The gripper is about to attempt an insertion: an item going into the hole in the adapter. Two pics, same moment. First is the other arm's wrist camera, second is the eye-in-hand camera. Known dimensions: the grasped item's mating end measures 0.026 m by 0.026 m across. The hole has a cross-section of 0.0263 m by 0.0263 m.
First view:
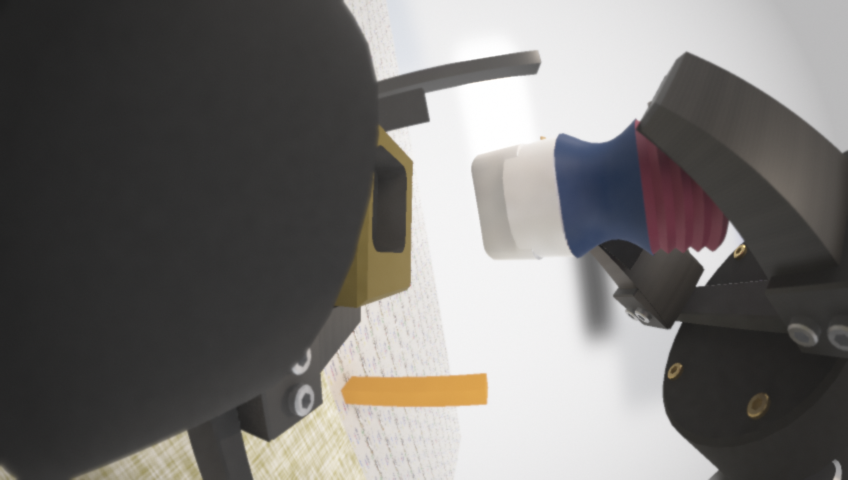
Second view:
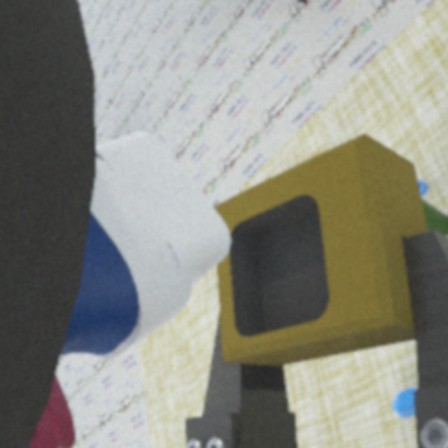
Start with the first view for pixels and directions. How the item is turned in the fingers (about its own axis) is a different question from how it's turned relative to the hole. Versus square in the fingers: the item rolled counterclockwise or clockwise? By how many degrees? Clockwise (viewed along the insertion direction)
Counterclockwise, 21°
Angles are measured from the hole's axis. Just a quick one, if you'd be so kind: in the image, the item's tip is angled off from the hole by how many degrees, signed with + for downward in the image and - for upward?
+7°
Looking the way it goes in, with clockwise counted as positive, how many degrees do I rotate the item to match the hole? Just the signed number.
+13
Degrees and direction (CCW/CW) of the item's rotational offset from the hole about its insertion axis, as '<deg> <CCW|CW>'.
13 CCW
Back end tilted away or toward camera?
toward
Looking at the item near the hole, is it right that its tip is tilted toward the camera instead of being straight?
No
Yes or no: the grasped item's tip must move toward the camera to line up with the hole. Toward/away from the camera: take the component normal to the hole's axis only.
Yes
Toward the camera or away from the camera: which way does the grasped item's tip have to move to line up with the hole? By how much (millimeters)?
Toward, 3.9 mm
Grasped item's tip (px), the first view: (503, 203)
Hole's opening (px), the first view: (392, 203)
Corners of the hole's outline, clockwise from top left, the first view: (375, 139), (407, 169), (405, 253), (371, 251)
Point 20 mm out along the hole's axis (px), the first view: (467, 201)
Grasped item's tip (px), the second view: (158, 220)
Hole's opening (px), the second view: (274, 267)
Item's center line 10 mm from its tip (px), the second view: (117, 241)
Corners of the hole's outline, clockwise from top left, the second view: (227, 228), (316, 188), (331, 316), (235, 340)
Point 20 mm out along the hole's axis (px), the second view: (200, 250)
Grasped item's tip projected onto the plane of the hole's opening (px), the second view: (272, 249)
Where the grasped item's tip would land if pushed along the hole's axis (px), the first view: (396, 205)
